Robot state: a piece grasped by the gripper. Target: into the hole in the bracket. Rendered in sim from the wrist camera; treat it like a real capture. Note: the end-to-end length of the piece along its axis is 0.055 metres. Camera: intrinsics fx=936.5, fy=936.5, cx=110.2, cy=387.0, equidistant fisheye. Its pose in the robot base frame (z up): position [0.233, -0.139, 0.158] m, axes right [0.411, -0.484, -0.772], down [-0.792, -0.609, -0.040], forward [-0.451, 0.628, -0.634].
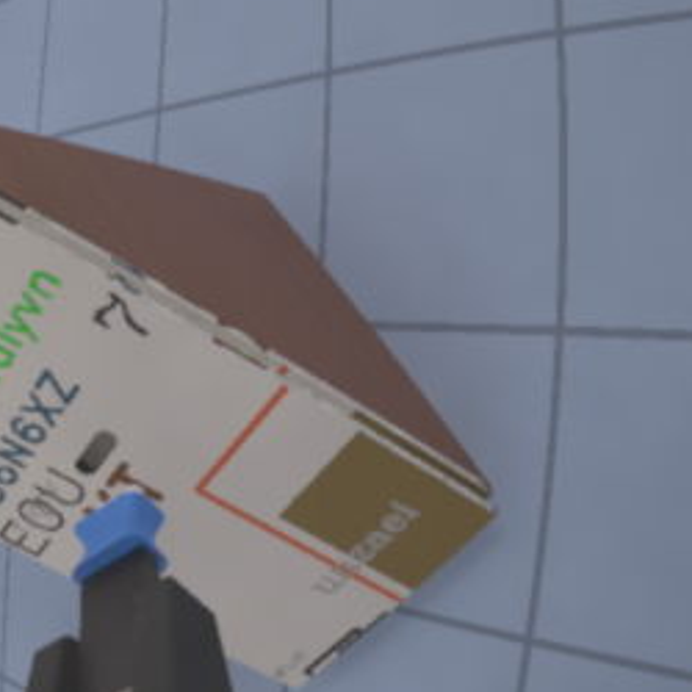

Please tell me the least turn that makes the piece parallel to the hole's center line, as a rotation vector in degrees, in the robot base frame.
[-8, -2, -4]
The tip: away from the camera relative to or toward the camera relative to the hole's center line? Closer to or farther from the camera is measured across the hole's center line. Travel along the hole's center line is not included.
Away
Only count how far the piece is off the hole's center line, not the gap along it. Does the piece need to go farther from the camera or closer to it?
Closer to the camera, by 1.6 mm.
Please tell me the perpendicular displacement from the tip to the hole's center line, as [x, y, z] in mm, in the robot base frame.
[0.3, 3.8, 4.7]
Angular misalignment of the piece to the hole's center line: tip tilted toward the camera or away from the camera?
Away
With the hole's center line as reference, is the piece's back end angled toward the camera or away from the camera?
Toward
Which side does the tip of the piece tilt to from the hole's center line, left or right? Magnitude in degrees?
Left, 9 degrees
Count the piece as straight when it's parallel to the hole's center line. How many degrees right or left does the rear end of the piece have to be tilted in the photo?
9° left.
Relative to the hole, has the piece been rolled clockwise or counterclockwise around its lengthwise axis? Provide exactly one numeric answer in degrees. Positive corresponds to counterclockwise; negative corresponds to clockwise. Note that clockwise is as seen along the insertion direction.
-20
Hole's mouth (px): (95, 453)
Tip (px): (118, 501)
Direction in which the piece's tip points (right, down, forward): [0.00, -0.54, 0.84]
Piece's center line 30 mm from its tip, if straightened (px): (86, 634)
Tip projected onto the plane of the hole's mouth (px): (126, 468)
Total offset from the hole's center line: 6.1 mm
